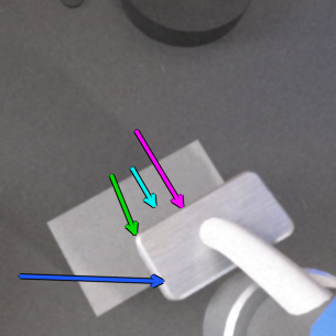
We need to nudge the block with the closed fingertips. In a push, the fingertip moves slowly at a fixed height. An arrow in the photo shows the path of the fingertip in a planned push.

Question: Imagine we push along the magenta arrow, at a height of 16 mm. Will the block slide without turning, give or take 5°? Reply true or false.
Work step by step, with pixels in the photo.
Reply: The push goes from (136, 131) to (181, 205).
In the photo, it goes mostly down.
The center of mass is at (141, 230). Projected to the push's height, it's at (137, 233).
The push's line passes right of the center of mass.
Pushing down, right of the center of mass, turns it clockwise.
Answer: false
